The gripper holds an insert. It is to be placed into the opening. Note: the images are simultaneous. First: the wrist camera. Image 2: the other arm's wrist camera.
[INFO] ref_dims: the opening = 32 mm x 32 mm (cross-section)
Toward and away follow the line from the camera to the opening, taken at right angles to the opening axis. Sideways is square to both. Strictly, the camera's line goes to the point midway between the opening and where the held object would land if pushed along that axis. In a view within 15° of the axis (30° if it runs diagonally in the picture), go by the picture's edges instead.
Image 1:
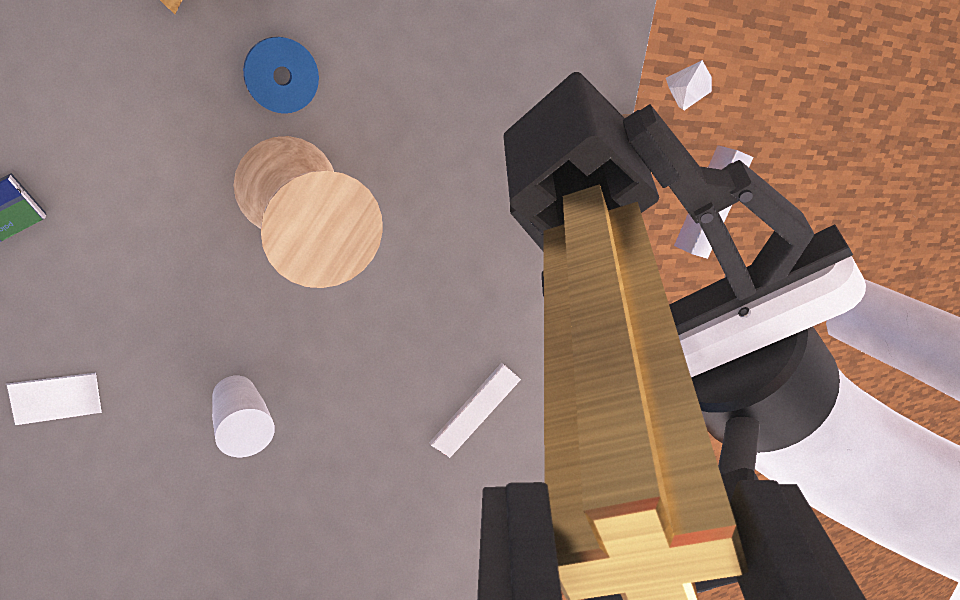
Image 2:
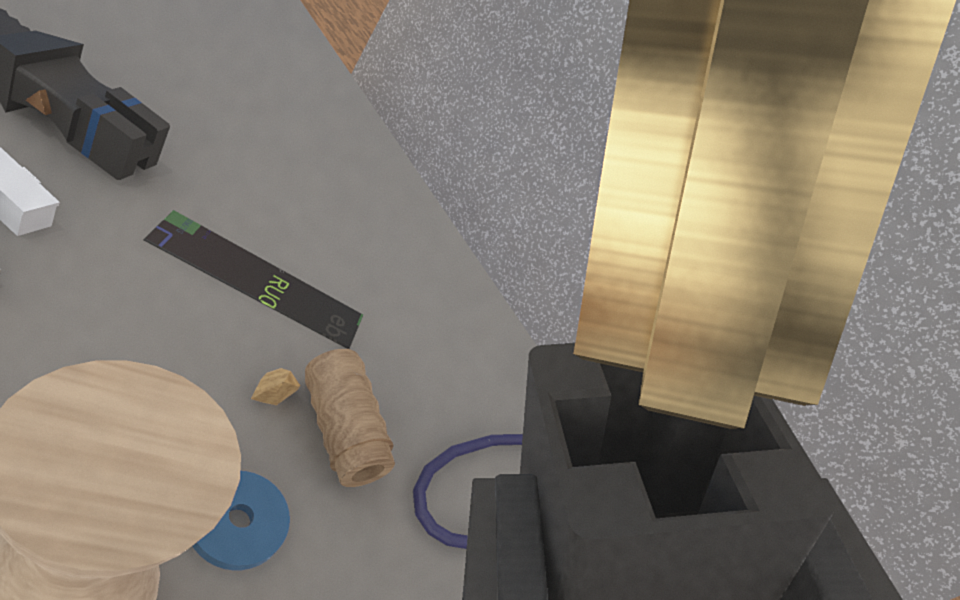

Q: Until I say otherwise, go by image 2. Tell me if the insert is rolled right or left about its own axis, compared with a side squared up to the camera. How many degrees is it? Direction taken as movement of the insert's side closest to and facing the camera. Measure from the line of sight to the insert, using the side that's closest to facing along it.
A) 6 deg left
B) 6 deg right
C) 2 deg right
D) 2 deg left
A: B
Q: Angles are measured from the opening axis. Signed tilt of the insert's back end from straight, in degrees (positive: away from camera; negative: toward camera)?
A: +16°
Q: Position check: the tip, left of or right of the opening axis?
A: right
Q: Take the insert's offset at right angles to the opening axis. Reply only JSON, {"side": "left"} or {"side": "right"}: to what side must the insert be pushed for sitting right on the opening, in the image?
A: {"side": "left"}
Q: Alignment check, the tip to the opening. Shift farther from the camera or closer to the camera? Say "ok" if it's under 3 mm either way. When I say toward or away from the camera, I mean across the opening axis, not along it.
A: ok
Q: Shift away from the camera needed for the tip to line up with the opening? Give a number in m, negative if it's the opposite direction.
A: +0.0018
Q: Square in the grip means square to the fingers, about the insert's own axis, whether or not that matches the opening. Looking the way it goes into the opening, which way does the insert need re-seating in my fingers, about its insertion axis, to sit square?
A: Clockwise
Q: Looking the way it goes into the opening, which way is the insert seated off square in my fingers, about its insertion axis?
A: Counterclockwise
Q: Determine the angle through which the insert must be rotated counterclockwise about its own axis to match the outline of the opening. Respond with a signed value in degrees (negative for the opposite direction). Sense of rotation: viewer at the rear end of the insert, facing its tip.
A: +24
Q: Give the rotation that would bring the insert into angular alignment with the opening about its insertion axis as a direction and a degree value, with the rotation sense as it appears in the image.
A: anticlockwise 24 deg
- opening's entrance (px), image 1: (584, 200)
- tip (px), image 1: (594, 230)
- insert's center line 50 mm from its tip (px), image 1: (607, 316)
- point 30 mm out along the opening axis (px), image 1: (598, 262)
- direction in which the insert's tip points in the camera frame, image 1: [0.08, -0.54, 0.84]
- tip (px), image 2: (688, 365)
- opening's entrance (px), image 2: (664, 419)
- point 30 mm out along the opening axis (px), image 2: (709, 262)
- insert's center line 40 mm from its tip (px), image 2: (761, 60)
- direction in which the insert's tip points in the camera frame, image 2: [-0.08, 0.91, 0.40]
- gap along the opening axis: 0.0138 m
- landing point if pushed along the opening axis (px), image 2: (669, 430)
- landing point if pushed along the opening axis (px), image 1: (588, 203)
